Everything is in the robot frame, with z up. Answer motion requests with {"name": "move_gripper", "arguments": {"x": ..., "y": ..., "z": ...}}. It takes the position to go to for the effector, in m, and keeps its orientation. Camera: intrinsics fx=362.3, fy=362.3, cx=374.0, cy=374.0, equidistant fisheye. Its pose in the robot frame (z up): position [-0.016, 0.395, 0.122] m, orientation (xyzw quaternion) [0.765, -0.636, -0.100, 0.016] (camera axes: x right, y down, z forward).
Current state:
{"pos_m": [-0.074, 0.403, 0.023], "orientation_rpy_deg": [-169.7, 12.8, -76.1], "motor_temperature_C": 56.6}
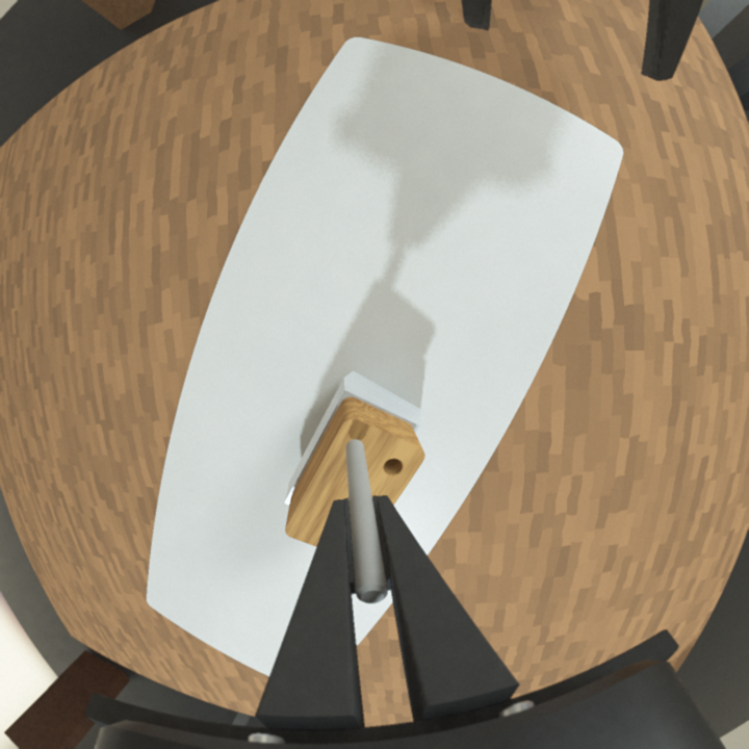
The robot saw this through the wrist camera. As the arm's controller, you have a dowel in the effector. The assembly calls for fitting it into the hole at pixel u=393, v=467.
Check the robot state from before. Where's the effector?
[-0.074, 0.403, 0.023]
